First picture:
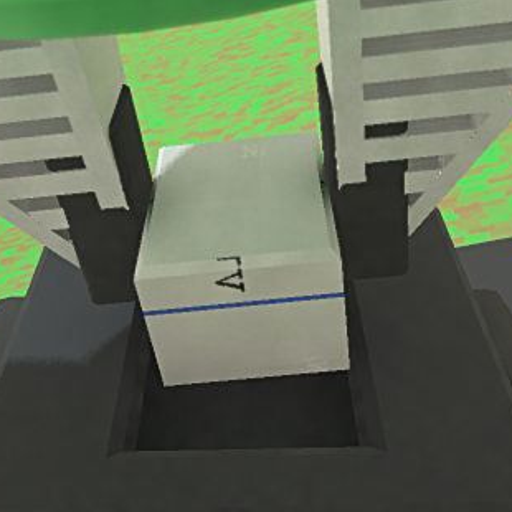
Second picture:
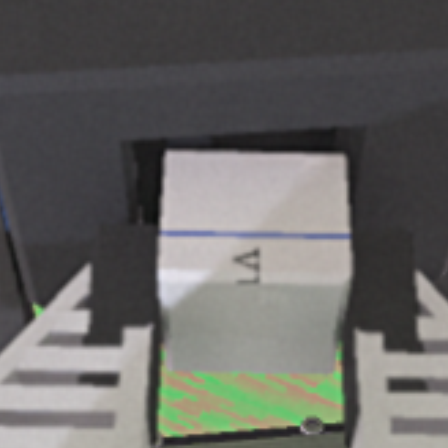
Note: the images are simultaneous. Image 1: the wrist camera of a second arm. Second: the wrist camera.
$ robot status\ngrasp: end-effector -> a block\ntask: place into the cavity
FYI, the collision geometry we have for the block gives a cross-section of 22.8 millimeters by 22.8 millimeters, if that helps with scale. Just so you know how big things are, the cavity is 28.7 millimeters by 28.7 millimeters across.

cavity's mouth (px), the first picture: (246, 328)
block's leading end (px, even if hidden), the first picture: (255, 302)
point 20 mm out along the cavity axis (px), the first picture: (244, 217)
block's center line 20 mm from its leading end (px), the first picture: (237, 192)
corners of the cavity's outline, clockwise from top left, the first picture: (154, 248), (336, 245), (372, 438), (121, 443)
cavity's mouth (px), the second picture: (242, 211)
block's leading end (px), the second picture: (253, 205)
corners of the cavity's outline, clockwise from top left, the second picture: (132, 148), (354, 133), (334, 265), (145, 279)
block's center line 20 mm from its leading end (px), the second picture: (252, 328)
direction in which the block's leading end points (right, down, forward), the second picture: [0.01, -0.83, 0.56]
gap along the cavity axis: 1.4 mm
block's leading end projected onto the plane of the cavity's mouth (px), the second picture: (252, 197)
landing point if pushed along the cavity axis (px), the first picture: (255, 309)
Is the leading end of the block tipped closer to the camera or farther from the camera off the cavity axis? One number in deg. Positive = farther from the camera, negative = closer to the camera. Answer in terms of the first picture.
0
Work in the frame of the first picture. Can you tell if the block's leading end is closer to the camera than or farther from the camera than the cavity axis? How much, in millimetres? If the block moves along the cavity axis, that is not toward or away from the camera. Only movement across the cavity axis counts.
farther, 3.0 mm
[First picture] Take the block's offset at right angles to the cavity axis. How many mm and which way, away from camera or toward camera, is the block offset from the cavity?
3.0 mm away from the camera.
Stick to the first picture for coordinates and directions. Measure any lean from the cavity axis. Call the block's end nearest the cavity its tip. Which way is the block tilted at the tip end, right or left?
Right
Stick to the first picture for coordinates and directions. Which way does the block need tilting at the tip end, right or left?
Left
